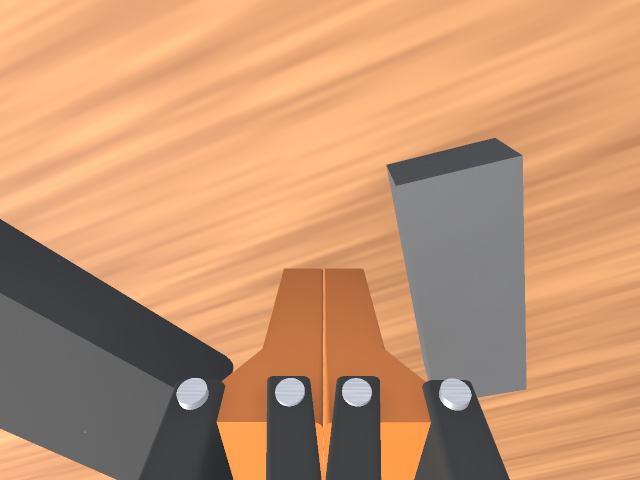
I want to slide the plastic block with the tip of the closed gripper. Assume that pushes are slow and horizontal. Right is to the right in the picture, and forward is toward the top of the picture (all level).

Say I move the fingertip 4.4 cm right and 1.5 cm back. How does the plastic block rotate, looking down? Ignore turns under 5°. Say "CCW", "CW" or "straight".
CCW
